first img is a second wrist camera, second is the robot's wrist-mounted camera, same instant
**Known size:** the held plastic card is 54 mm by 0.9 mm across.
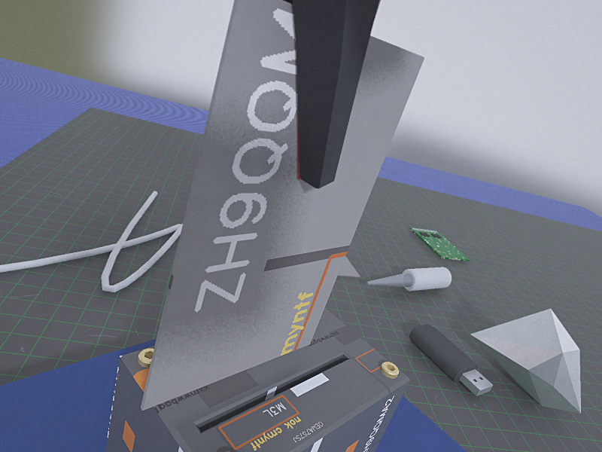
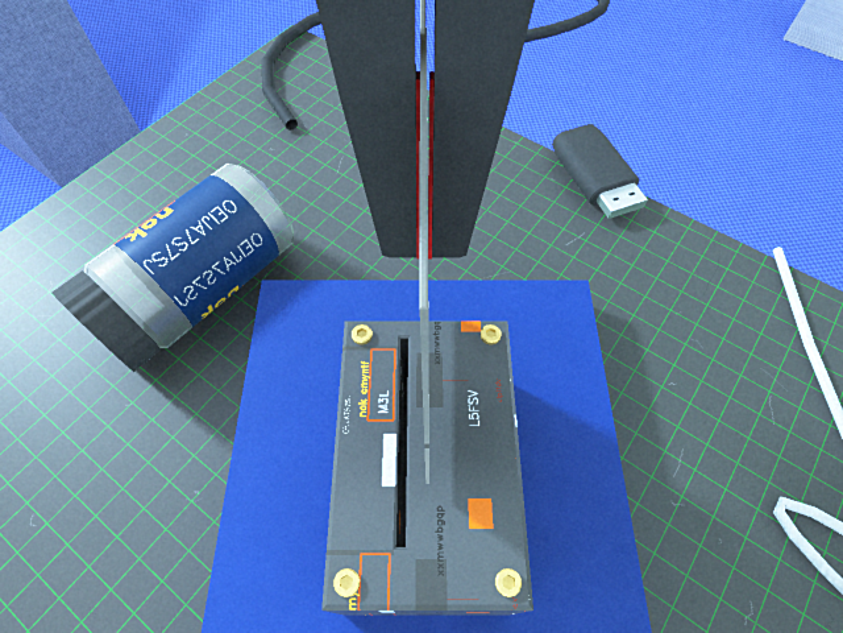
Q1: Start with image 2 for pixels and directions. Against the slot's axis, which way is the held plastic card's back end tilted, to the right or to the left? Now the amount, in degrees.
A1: left, 1°
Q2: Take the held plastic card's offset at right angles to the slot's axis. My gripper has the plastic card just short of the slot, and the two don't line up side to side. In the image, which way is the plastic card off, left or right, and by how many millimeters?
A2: Right, 7 mm
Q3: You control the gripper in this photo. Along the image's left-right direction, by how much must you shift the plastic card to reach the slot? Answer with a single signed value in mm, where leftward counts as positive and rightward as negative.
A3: +7 mm
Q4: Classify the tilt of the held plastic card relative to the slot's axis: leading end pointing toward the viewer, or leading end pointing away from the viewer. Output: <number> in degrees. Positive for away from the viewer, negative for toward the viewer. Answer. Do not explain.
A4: 1
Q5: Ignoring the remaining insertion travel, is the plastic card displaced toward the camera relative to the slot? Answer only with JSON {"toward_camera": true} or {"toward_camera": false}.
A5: {"toward_camera": false}
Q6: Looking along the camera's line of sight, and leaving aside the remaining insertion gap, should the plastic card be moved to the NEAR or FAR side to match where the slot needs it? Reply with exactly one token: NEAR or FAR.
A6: NEAR
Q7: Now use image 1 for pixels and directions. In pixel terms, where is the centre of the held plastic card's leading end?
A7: [239, 371]
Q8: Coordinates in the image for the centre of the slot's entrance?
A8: [284, 385]
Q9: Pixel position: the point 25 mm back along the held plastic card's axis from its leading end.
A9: [264, 293]
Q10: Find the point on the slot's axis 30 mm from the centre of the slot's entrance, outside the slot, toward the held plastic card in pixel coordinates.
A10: [315, 297]
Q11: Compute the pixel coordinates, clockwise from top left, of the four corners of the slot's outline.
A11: [197, 423], [343, 352], [349, 357], [202, 430]
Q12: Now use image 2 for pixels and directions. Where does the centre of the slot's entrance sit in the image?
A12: [402, 431]
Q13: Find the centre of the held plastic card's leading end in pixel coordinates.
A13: [427, 378]
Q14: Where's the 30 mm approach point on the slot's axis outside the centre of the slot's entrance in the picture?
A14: [398, 387]
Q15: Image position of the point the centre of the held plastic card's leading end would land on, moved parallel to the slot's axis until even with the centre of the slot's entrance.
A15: [427, 386]
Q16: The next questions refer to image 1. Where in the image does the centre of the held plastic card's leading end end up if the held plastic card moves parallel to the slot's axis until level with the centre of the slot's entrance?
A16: [234, 385]
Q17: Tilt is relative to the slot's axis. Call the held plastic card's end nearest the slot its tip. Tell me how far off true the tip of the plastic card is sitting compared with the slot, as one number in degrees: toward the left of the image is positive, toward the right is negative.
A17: 2°
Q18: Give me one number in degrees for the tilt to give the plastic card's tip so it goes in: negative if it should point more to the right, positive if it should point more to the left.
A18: -2°
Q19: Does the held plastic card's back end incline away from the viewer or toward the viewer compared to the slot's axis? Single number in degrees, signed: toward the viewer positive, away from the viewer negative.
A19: -1
